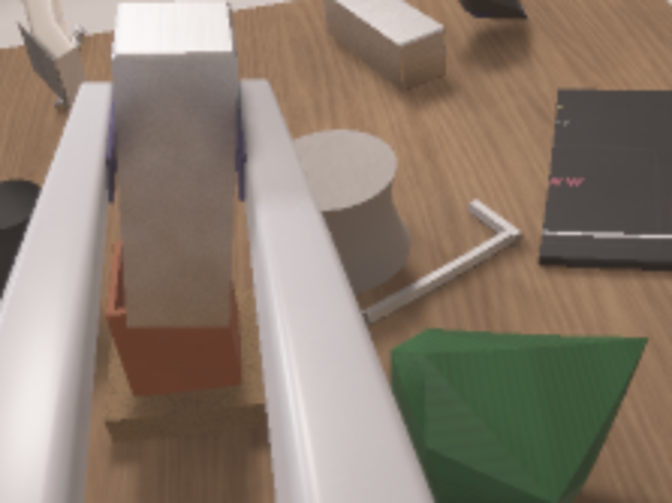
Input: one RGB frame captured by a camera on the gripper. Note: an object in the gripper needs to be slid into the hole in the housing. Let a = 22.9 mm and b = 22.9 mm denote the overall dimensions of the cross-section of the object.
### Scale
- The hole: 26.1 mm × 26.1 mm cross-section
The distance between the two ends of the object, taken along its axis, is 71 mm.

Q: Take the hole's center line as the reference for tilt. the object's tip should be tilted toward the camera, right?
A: yes
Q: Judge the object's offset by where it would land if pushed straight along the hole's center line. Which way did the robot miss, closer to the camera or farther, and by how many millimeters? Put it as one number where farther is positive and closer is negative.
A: -25 mm
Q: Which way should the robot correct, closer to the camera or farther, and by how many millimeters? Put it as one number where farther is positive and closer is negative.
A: +25 mm
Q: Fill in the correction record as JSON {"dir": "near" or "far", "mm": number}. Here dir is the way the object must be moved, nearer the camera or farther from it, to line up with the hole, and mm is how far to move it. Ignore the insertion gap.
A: {"dir": "far", "mm": 25}
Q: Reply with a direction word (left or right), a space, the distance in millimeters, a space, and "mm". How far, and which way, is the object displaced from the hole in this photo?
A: right 1 mm
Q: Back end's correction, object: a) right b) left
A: b
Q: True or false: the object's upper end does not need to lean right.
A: true
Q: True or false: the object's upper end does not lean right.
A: false
